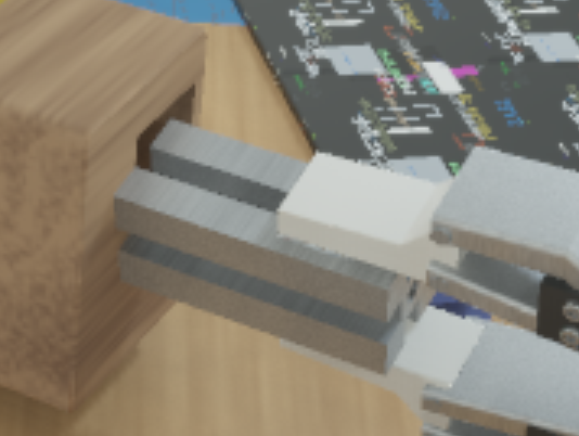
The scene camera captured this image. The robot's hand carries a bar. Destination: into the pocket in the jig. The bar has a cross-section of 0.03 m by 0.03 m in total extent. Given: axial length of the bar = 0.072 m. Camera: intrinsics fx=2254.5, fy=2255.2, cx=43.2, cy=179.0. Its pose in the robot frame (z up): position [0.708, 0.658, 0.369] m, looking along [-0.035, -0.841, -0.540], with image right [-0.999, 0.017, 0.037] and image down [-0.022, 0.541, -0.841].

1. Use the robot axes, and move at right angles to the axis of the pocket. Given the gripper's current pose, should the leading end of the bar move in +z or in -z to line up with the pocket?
+z
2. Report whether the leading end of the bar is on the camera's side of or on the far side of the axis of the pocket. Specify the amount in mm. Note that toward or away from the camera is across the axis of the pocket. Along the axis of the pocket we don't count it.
Hard to tell from this view: somewhere between 9 mm to the camera's side and 1 mm to the far side. A closer look or another angle would help.
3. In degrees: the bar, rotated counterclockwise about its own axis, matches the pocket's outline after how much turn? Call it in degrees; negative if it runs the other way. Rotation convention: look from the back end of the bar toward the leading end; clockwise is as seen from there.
-13
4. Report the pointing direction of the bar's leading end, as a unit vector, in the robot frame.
[0.85, -0.52, -0.01]
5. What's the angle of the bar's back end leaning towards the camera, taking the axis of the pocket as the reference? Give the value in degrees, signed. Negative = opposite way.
1
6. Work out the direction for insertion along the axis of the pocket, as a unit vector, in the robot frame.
[0.86, -0.51, 0.00]
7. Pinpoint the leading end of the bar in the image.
[145, 200]
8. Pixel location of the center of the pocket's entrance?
[163, 161]
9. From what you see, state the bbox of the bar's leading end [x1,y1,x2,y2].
[113, 118, 176, 280]
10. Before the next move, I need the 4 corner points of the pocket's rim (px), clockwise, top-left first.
[137, 136], [195, 81], [186, 185], [130, 243]
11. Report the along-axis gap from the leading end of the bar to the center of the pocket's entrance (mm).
0 mm
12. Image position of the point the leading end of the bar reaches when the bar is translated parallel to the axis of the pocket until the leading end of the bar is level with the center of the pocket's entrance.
[144, 199]
